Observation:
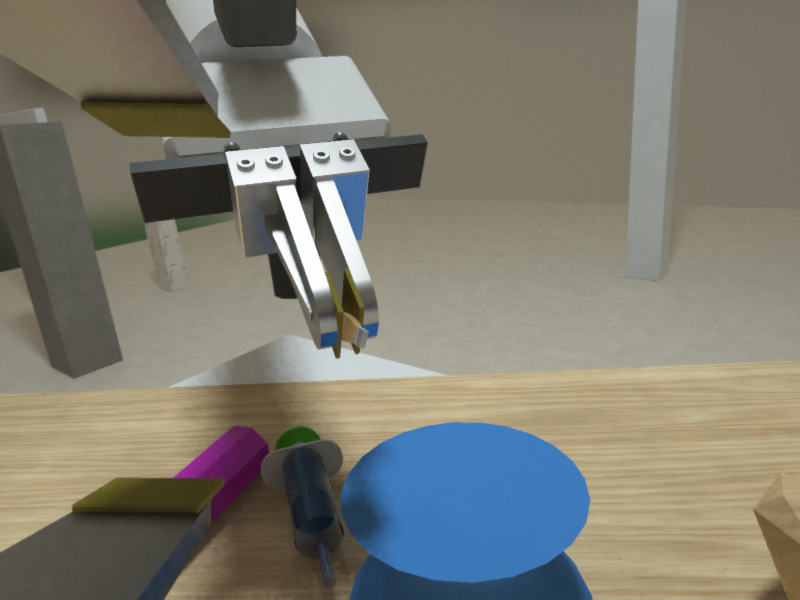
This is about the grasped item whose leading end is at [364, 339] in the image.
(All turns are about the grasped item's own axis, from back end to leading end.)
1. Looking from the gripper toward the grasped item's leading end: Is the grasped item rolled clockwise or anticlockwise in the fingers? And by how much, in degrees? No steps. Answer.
22° anticlockwise
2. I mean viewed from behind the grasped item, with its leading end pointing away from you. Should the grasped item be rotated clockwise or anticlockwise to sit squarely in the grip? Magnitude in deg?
22° clockwise
